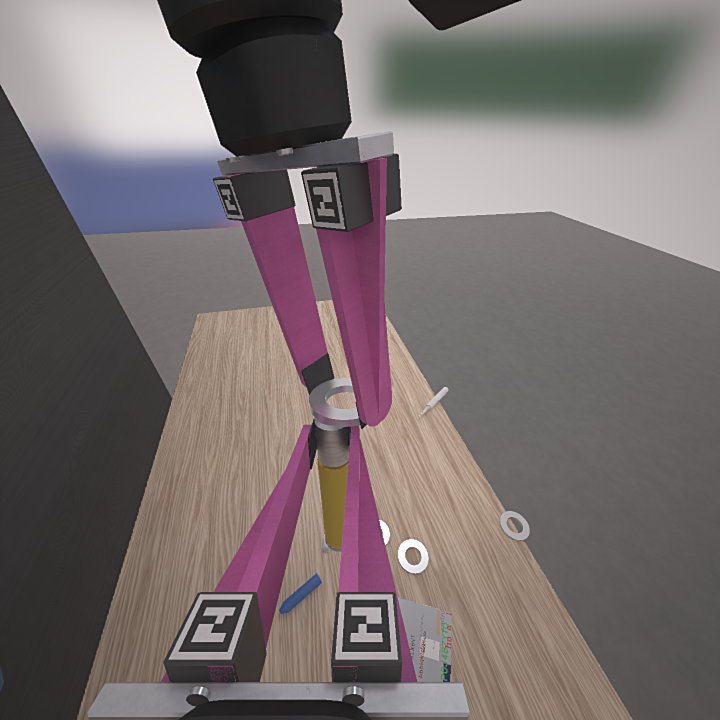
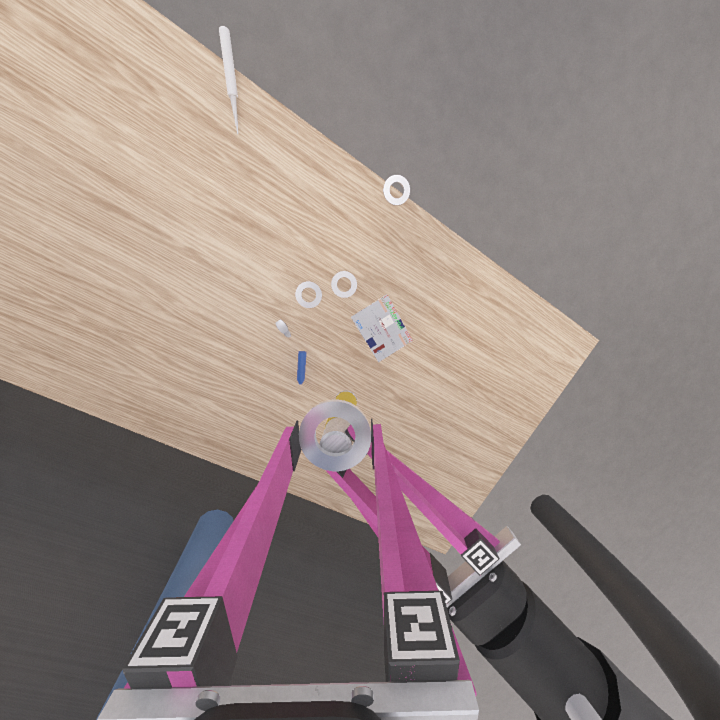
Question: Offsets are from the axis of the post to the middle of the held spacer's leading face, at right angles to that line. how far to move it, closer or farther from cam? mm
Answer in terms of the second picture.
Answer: farther, 10.9 mm
